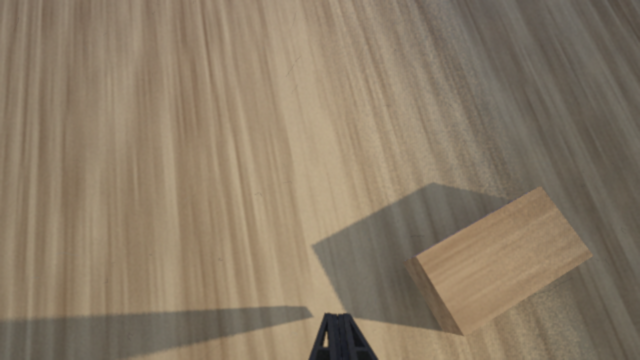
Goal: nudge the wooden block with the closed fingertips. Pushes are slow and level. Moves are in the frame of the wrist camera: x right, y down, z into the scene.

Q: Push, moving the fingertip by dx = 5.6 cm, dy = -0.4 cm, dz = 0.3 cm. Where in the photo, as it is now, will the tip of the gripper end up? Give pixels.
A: (479, 304)

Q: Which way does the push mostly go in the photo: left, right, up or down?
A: right

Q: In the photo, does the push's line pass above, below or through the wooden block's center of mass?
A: Below it

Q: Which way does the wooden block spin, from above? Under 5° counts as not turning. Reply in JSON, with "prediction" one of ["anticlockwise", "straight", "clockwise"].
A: {"prediction": "anticlockwise"}

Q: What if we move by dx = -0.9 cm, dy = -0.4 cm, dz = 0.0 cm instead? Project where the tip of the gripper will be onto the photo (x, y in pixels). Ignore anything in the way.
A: (314, 306)
